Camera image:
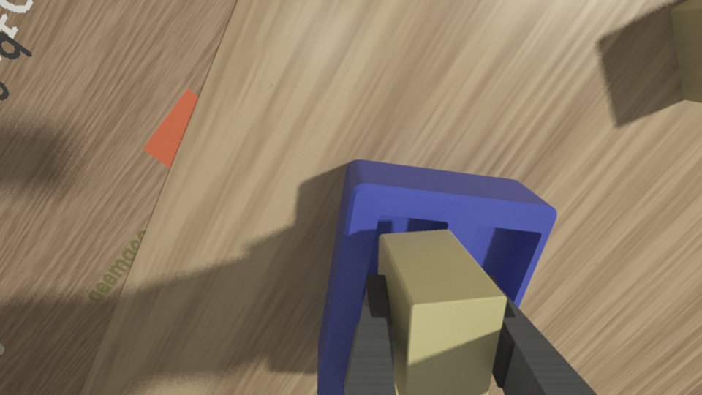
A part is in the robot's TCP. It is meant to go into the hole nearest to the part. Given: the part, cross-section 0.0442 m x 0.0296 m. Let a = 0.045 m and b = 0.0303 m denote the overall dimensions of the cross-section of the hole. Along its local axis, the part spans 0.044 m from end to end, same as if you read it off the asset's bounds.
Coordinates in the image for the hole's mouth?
(403, 263)

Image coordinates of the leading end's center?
(411, 277)

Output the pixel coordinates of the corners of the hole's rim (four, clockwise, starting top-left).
(379, 214), (449, 222), (424, 306), (361, 301)

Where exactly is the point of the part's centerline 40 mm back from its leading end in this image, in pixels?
(448, 349)

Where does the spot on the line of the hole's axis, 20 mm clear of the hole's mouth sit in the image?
(413, 292)

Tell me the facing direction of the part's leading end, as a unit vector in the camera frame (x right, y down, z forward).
[-0.14, -0.38, 0.91]

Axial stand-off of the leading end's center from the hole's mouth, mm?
8.8 mm

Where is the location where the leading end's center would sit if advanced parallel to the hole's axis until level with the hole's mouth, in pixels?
(407, 265)

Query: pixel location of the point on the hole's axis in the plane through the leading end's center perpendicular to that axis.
(407, 275)

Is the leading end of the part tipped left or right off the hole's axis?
Left

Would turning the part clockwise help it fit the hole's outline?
Yes.

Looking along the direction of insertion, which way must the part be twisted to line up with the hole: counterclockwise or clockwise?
clockwise

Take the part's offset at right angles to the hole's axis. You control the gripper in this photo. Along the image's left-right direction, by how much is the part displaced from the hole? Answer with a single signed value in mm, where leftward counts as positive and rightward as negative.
-1.4 mm

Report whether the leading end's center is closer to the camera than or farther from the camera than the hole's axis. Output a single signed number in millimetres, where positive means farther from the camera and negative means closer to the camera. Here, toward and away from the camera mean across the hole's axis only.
+1.9

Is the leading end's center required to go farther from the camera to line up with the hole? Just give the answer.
No
